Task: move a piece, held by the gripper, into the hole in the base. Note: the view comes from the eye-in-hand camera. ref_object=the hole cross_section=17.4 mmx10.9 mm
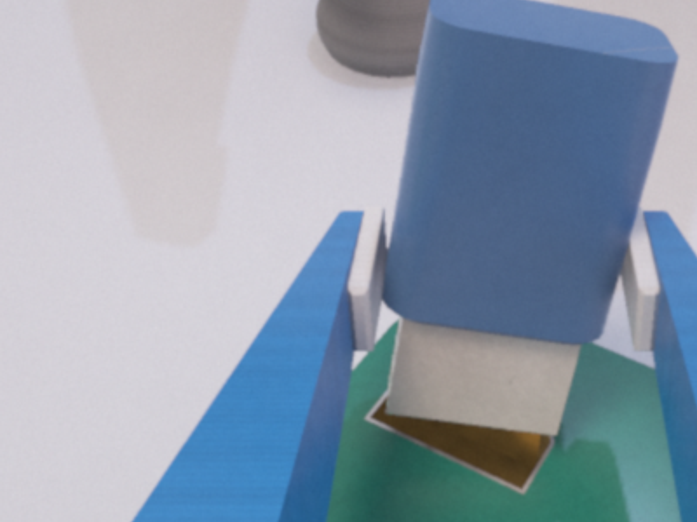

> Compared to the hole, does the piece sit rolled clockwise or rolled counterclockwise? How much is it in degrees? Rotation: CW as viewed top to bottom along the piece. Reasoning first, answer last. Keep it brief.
Across its bottom, its midline runs from (388, 383) to (551, 405)
Matched to the hole, that would run from (399, 363) to (545, 428)
So it's rolled about 27° counterclockwise
So: 27° counterclockwise
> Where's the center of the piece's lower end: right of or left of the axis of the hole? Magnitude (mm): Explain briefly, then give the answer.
Bottom at (471, 394), hole at (470, 416)
Gap along the axis ≈ 3.1 mm
Pushed straight in, it lands at (469, 414)
Its miss has a component of 0.7 px left
Scale that way ≈ 9.69 px/mm
Offset = 0.7 / 9.69 = 0.1 mm
So: 0.1 mm left
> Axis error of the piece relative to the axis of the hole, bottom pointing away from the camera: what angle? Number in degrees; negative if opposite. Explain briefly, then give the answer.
Bottom at (471, 394)
30 mm back along its center line: (531, 121)
If it were straight, that would be at (491, 158)
The difference has a component of 51.2 px away from the camera
At about 6.92 px/mm, that's 51.2 / 6.92 = 7.4 mm
Its top leans asin(7.4 / 30) = 14° that way, so its bottom points towards the camera
So: -14
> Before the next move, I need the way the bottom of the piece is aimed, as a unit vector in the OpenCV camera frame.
[-0.19, 0.86, 0.46]
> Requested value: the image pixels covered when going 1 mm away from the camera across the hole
7.6
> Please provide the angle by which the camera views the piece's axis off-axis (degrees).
55
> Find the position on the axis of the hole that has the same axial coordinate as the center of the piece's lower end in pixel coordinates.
(471, 396)
